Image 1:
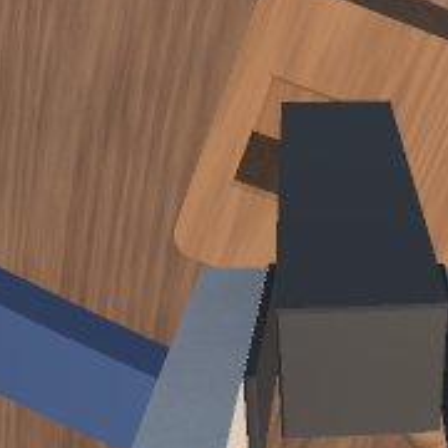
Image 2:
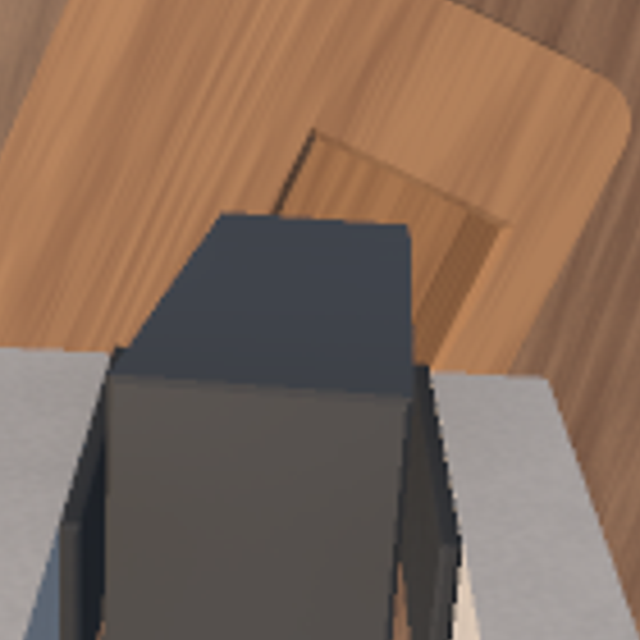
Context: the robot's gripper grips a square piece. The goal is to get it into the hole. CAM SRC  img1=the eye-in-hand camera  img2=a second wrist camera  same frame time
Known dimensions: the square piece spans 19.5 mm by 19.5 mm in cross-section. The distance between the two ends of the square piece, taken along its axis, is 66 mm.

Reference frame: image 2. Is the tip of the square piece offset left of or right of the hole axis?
Left
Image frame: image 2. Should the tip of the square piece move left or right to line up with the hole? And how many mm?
Right, 5.8 mm
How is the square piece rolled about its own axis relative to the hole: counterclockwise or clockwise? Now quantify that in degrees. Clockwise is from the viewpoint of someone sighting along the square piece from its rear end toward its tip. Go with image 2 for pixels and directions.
Counterclockwise, 21.9°
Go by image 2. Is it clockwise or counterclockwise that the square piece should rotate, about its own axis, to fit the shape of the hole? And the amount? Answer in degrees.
Clockwise, 21.9°
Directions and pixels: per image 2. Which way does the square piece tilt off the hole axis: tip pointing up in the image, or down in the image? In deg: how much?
Down, 1.0°
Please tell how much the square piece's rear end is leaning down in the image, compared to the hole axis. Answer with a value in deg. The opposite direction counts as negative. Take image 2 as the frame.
-1.0
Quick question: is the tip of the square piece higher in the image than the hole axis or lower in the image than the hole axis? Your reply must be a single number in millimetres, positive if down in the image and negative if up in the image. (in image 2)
2.4
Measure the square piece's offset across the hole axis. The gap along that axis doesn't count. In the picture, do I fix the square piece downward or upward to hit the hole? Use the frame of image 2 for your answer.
Fix it upward in the picture.
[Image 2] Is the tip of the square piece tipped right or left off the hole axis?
Right
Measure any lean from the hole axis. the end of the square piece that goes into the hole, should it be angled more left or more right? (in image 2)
left
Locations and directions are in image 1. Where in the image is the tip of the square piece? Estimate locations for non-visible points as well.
[335, 150]
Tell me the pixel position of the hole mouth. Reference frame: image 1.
[306, 151]
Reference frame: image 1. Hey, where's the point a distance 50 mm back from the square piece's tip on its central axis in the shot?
[353, 300]
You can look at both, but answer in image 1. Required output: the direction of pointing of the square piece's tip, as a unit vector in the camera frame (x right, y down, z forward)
[-0.07, -0.38, 0.92]
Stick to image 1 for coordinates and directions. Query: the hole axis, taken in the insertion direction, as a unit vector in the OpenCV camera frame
[-0.03, -0.36, 0.93]
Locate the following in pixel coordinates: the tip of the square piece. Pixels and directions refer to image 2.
[310, 309]
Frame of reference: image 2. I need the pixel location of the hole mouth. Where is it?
[364, 276]
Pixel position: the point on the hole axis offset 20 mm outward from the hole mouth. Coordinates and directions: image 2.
[368, 321]
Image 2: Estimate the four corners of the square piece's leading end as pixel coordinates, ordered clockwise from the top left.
[226, 215], [405, 228], [391, 401], [217, 387]
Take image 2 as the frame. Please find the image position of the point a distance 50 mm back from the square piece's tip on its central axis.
[271, 455]
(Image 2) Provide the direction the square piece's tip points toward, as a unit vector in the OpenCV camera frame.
[0.10, -0.28, 0.95]
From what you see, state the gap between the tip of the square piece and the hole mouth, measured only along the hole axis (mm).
5.8 mm
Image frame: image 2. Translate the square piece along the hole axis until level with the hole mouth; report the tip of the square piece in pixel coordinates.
[311, 296]
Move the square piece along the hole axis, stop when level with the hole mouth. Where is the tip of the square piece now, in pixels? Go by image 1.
[335, 138]
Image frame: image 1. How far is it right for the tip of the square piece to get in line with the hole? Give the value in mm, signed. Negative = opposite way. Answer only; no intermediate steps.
-5.5
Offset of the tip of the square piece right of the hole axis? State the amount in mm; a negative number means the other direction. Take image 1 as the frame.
5.5
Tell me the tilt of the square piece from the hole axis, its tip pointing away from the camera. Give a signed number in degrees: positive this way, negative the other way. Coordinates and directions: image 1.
-0.8
